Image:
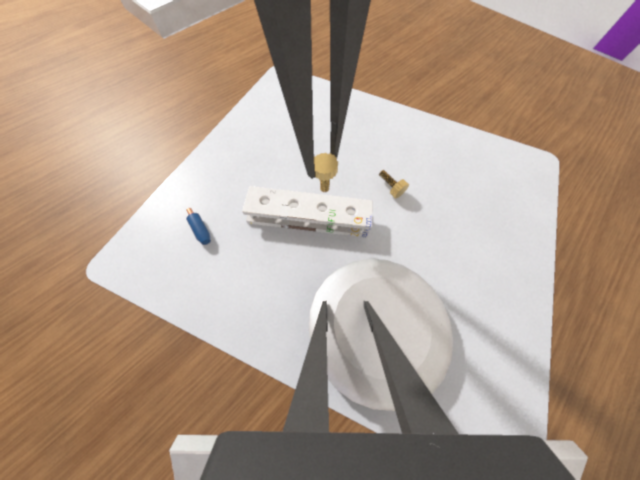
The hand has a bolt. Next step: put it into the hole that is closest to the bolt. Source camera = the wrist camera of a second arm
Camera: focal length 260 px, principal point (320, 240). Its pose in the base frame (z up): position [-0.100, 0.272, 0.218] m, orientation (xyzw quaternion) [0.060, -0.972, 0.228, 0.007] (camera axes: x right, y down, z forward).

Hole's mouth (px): (322, 207)
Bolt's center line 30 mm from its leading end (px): (324, 163)
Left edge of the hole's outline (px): (317, 206)
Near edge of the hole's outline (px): (322, 211)
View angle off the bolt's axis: 36.2 deg
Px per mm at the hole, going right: 1.1
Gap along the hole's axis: 26.8 mm
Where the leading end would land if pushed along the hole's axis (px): (323, 207)

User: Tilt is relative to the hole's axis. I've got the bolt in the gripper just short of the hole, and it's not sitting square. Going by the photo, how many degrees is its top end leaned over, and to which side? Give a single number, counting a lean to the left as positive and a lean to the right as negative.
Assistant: 3.1°

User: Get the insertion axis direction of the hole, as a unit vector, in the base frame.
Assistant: [0.00, 0.00, -1.00]

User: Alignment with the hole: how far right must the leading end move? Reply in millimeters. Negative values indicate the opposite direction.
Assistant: -0.4

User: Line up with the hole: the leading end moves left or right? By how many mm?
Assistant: Left, 0.4 mm

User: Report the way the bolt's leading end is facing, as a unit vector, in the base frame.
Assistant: [-0.05, -0.03, -1.00]

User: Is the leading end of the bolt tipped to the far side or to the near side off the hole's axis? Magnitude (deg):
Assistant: Far side, 1.5 deg
